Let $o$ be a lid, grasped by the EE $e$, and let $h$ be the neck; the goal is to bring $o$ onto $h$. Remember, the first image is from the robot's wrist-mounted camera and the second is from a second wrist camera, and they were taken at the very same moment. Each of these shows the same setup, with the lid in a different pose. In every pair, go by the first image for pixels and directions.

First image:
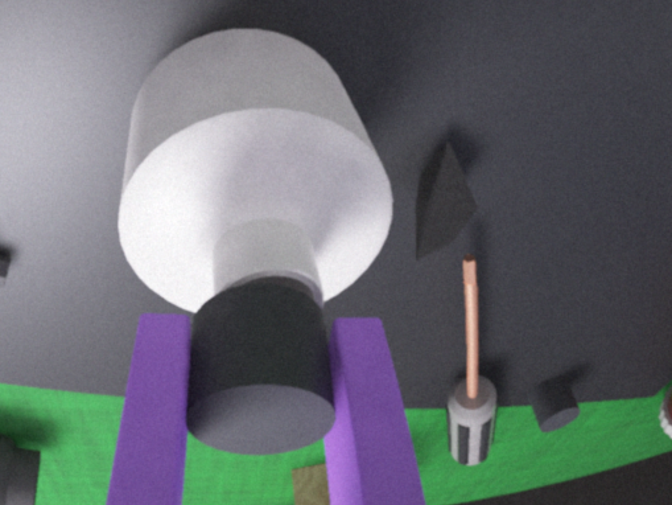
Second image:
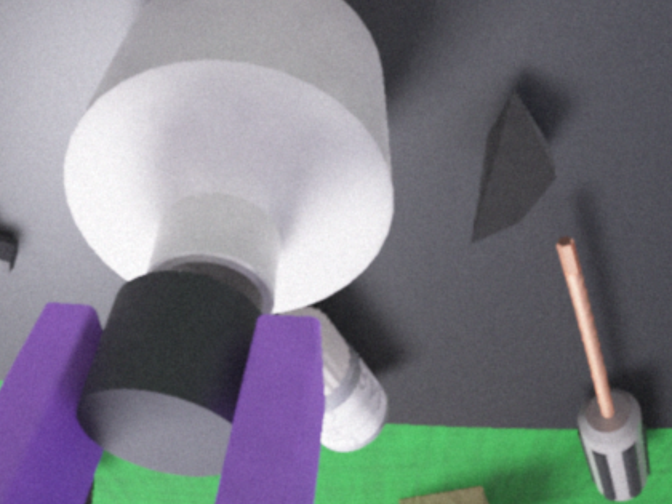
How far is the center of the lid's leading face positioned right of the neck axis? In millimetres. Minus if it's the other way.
-2.3
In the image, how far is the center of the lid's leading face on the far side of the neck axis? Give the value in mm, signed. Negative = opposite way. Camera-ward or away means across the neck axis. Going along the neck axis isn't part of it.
0.4

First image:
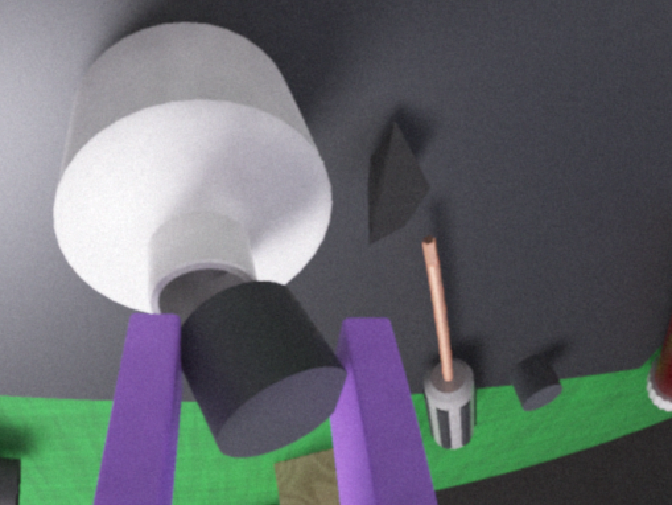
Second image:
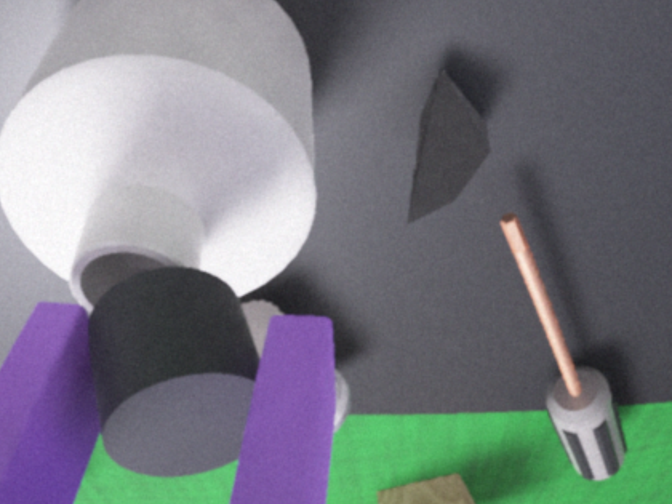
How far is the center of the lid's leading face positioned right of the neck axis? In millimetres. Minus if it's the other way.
4.5
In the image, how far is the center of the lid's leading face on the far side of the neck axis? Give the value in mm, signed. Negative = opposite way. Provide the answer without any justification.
2.9
